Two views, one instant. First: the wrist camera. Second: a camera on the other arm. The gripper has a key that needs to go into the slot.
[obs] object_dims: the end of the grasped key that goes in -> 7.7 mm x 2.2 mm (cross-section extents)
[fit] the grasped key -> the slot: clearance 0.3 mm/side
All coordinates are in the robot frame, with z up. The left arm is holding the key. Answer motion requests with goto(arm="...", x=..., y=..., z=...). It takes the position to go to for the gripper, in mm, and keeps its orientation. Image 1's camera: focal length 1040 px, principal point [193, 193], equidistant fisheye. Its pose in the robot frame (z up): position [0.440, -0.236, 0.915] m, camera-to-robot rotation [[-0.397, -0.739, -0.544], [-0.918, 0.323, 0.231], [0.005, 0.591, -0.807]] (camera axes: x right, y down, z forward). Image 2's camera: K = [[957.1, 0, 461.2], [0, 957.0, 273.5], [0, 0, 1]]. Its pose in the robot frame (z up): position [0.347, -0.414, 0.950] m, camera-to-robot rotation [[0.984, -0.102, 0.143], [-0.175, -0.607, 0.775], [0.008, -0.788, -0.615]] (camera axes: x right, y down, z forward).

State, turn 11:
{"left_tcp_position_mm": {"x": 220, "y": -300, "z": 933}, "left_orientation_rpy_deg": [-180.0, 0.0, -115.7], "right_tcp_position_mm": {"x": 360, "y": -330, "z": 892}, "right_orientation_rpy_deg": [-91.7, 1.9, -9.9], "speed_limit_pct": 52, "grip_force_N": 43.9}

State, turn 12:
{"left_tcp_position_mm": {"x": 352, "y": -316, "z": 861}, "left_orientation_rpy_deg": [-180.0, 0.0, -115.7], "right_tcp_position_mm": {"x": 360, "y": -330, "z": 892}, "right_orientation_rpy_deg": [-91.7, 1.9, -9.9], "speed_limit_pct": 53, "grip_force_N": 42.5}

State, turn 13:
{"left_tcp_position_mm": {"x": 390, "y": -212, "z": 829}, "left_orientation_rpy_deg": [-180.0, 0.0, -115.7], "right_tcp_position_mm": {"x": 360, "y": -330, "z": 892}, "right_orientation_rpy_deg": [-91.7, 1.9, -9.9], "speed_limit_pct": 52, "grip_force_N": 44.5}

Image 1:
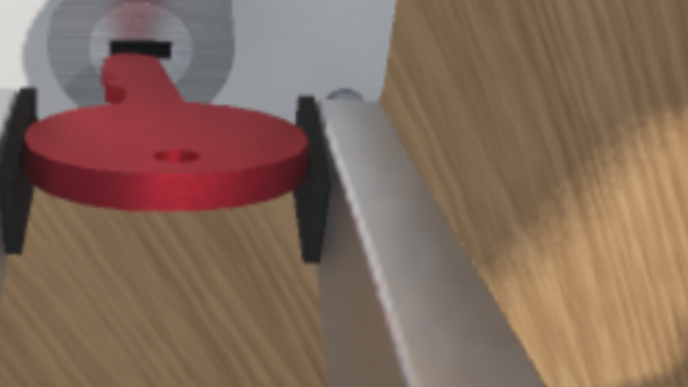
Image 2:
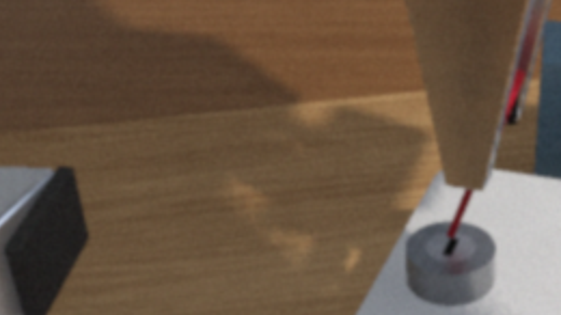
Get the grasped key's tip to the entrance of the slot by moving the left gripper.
goto(arm="left", x=390, y=-214, z=826)
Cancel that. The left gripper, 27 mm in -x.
goto(arm="left", x=363, y=-212, z=829)
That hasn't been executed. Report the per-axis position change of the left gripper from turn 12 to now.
{"x": 38, "y": 104, "z": -32}
